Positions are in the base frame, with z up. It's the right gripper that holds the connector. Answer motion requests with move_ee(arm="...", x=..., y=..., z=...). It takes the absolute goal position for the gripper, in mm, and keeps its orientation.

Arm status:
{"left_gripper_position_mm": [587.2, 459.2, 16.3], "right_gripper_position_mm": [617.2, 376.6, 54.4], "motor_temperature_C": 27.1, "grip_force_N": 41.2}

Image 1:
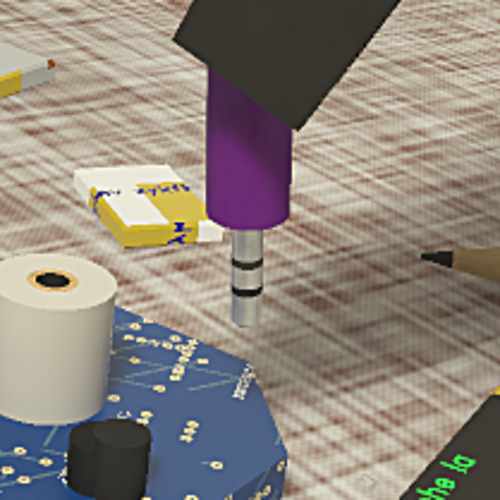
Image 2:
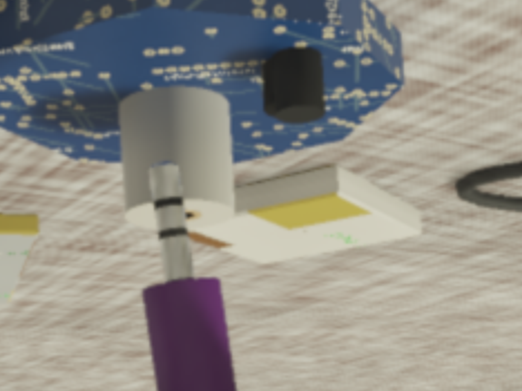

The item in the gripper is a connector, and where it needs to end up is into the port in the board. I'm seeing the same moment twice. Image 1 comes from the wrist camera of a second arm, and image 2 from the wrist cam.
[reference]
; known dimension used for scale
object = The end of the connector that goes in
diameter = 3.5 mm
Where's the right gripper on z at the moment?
54.4 mm
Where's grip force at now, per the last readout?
41.2 N
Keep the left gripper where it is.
move_ee(arm="left", x=587.2, y=459.2, z=16.3)
